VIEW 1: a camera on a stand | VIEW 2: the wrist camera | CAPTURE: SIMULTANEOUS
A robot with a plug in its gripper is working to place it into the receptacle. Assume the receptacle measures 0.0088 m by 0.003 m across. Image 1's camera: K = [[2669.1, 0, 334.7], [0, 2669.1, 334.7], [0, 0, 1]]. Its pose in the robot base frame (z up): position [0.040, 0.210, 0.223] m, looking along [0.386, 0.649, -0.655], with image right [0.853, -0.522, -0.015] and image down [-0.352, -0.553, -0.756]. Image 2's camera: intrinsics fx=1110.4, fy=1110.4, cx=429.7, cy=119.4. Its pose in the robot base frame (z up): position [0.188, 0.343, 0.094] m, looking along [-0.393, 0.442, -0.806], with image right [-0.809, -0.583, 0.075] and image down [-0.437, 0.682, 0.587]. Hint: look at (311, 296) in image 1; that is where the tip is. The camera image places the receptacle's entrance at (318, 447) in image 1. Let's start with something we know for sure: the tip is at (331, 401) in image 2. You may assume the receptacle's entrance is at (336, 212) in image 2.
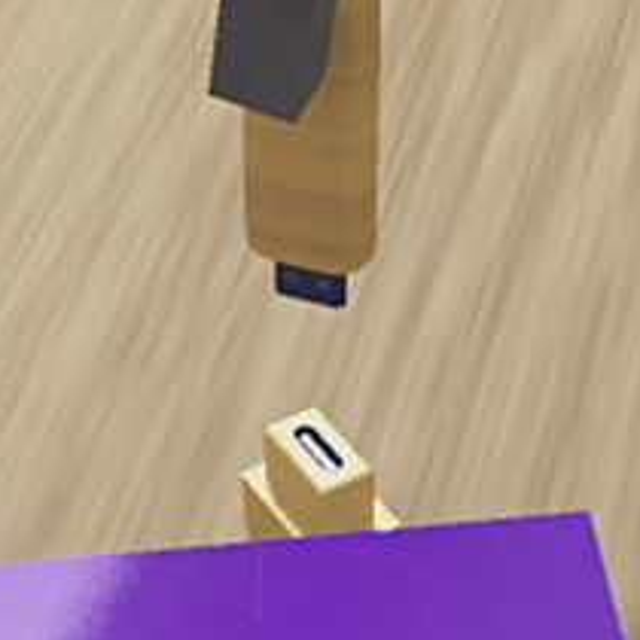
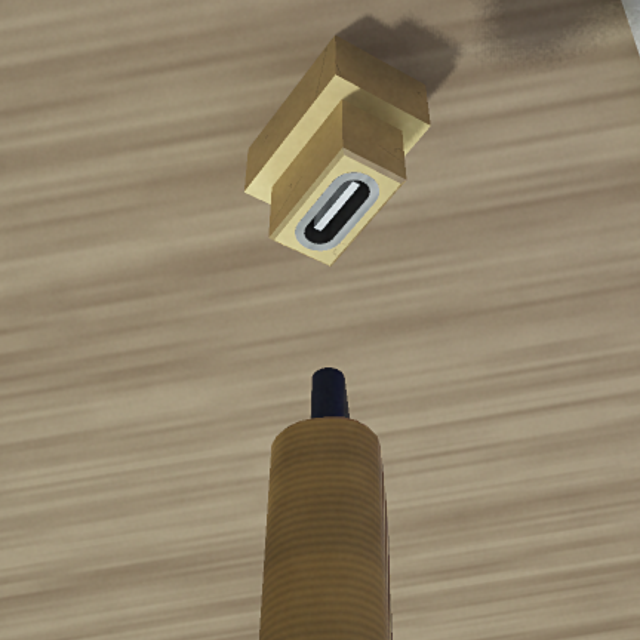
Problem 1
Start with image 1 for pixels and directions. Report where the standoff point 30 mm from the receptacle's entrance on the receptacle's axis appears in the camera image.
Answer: (312, 241)

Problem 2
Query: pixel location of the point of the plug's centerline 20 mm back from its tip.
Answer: (310, 148)

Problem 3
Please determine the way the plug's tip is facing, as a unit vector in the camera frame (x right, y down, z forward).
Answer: [0.00, 0.76, 0.65]

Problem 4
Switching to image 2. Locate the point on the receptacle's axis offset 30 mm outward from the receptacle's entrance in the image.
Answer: (339, 487)

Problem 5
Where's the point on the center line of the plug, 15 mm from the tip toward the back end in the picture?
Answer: (330, 578)

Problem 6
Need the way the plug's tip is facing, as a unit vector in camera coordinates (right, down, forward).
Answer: [-0.06, -0.57, 0.82]

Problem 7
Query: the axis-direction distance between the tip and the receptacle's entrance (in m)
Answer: 0.0217 m

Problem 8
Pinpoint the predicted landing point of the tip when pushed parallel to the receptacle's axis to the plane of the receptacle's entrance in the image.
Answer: (331, 217)

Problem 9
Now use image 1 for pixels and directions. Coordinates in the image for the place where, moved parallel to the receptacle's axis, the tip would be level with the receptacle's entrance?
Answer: (315, 443)

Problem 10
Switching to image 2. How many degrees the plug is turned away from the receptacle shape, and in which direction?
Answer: 38° counterclockwise

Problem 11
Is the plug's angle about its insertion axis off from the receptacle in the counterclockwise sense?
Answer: Yes.

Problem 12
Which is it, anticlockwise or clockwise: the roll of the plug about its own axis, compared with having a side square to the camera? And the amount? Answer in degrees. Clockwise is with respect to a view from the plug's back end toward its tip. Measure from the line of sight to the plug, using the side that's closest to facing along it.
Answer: anticlockwise, 6°

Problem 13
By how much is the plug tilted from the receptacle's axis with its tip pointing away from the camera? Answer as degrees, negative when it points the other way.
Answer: 1

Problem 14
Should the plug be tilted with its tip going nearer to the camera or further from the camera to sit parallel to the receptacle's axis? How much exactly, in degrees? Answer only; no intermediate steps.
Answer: nearer, 1°

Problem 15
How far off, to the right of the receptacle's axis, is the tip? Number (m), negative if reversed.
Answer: -0.0005

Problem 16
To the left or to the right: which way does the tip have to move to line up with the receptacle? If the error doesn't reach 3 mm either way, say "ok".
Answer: ok
